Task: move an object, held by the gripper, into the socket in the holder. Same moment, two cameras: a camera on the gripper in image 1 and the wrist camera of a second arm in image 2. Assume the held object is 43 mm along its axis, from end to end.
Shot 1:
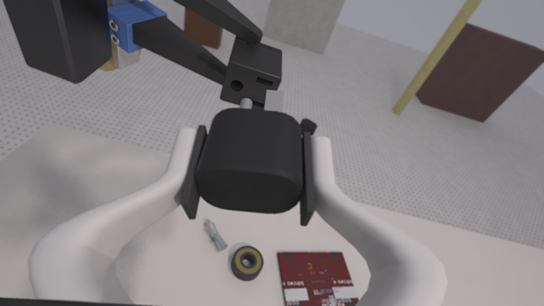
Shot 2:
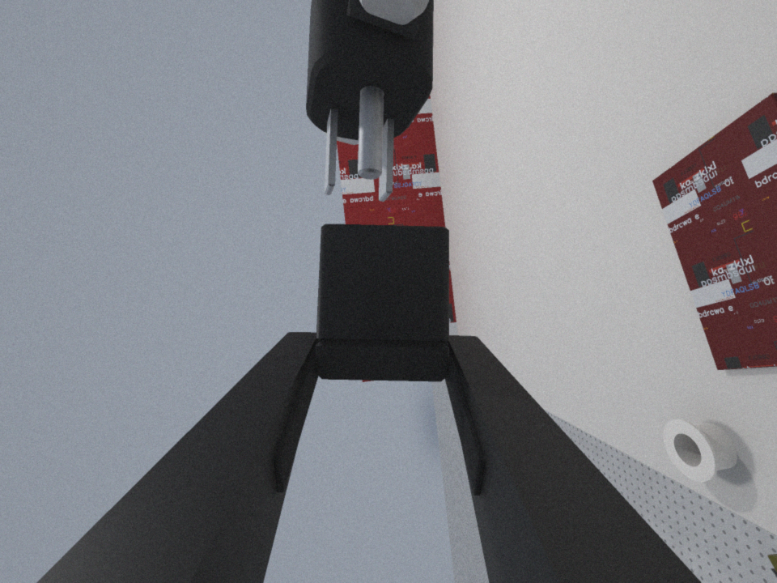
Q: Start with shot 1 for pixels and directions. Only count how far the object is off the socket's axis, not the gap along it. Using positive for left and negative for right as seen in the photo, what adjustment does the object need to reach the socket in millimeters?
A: +6 mm
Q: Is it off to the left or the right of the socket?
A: right
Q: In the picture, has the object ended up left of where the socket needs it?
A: No
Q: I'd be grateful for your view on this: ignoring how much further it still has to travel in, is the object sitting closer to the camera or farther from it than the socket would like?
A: closer
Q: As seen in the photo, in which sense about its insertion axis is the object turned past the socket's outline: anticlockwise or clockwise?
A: anticlockwise
